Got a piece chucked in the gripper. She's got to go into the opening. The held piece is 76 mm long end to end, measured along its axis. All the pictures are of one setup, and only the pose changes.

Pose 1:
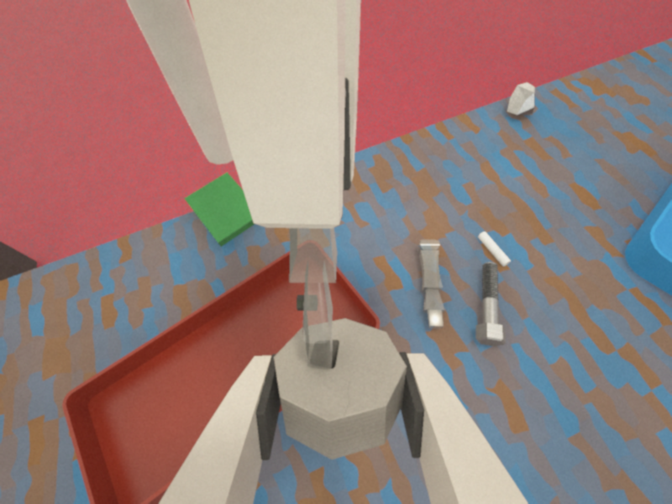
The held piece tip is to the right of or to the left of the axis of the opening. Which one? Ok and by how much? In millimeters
1.4 mm left
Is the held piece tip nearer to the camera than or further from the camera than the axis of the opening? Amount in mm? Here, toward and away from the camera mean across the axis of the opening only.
1.3 mm nearer
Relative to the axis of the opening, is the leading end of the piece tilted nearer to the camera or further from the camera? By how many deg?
0 degrees
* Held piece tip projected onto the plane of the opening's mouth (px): (320, 356)
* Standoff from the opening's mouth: 0.2 mm

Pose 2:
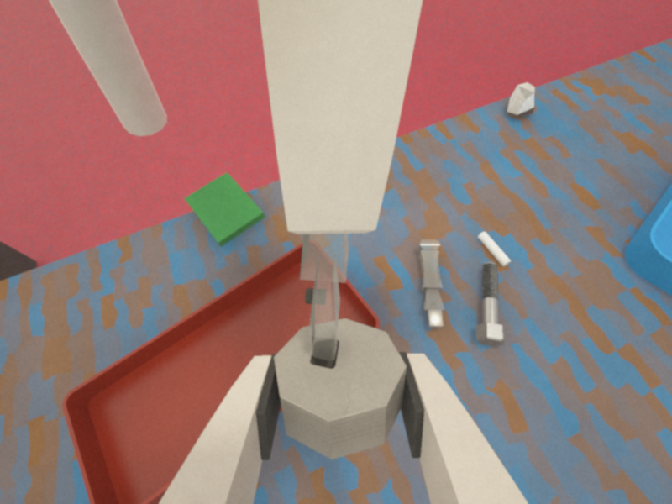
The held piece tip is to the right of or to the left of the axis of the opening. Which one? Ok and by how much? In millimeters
0.1 mm right
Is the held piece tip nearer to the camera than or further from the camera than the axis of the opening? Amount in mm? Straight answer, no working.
2.0 mm further
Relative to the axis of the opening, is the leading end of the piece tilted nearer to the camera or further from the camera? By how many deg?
5 degrees further
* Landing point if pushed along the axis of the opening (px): (324, 348)
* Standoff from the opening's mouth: 0.8 mm

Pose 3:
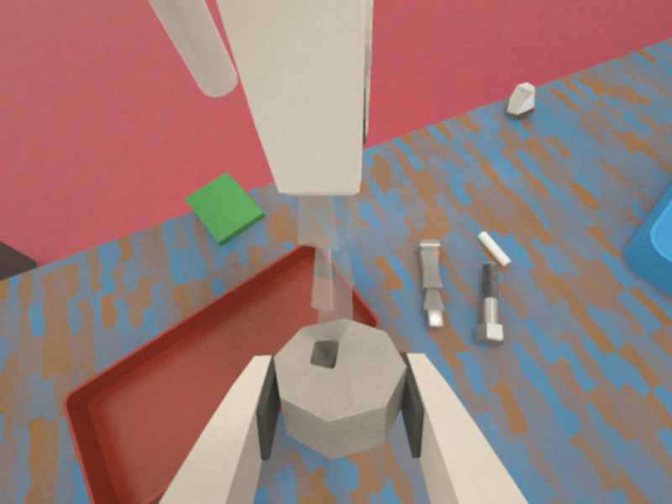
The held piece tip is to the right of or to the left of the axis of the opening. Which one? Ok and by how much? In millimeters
3.7 mm right
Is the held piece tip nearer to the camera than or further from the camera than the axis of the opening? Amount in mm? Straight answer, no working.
3.4 mm further
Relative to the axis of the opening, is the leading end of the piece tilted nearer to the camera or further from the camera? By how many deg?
0 degrees
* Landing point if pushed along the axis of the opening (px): (336, 344)
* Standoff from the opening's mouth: 6.5 mm

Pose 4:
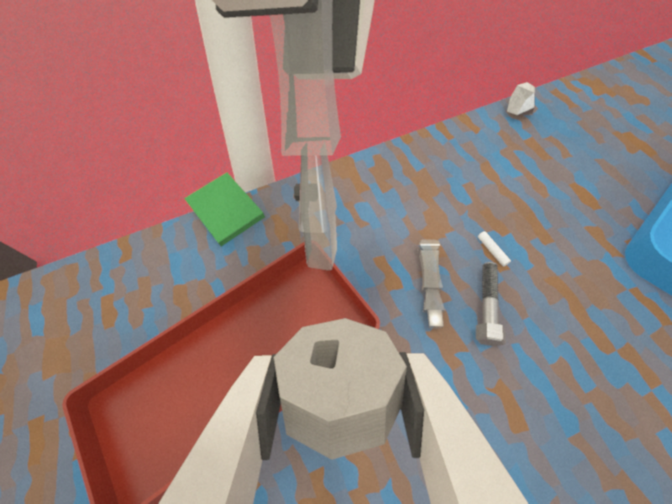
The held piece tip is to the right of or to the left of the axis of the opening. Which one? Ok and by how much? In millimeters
1.2 mm right
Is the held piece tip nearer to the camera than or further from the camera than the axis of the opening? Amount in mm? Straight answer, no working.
6.1 mm further
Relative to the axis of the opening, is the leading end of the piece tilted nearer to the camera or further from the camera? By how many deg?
4 degrees further
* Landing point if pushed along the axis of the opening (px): (327, 338)
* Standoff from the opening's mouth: 29.2 mm

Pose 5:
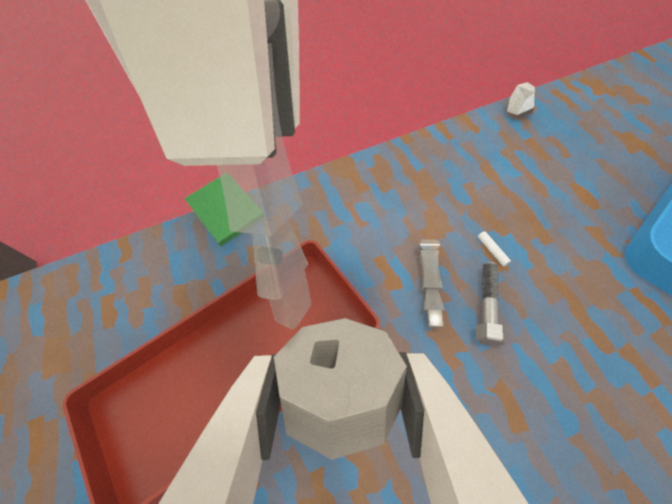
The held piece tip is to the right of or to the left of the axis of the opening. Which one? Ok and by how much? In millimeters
8.1 mm left
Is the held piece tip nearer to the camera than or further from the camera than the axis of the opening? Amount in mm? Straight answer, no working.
2.0 mm further
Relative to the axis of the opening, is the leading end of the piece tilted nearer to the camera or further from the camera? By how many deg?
4 degrees further
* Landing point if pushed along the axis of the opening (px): (297, 351)
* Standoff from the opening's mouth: 14.5 mm

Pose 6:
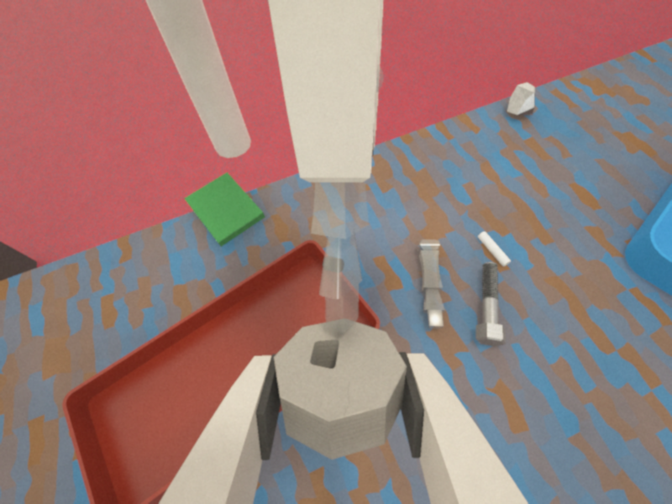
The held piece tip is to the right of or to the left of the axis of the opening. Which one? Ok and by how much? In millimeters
5.7 mm right
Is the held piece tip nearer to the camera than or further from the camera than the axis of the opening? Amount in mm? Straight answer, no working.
9.2 mm further
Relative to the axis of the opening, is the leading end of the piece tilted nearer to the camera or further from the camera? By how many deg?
8 degrees nearer
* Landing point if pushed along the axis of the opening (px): (341, 331)
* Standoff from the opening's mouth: 3.5 mm
